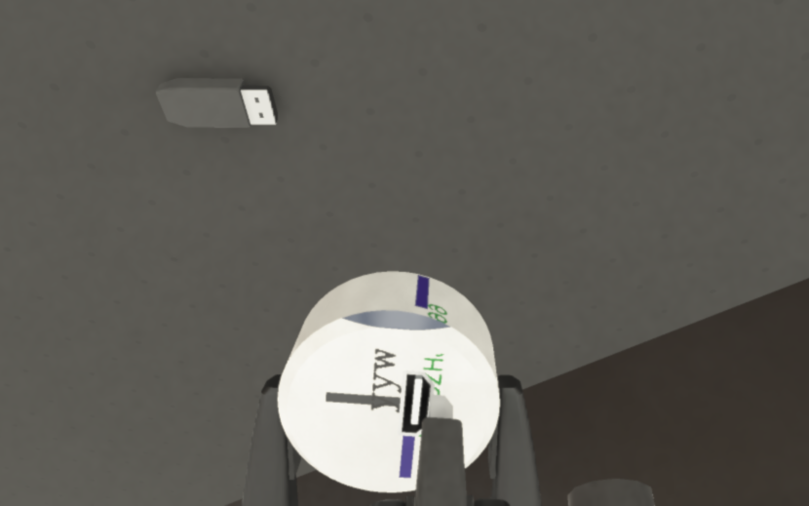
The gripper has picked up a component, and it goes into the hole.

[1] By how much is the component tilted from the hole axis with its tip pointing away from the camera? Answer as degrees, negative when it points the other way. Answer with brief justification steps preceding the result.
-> If it were straight, the component would be seen about 40° from end-on
It's seen about 34° from end-on
Its rear end leans 40 - 34 = 6° towards the camera, so its tip points away from the camera
So: 6
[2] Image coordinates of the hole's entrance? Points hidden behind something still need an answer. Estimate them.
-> (416, 404)
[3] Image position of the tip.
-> (439, 426)
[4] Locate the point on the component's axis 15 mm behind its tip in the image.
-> (438, 477)
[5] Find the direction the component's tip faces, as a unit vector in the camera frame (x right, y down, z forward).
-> [-0.04, -0.26, 0.96]
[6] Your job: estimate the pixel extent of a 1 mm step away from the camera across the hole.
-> 4.0
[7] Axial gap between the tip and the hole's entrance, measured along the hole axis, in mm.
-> 6.6 mm
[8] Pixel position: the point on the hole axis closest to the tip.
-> (414, 426)
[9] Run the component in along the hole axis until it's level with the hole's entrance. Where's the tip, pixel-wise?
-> (439, 404)
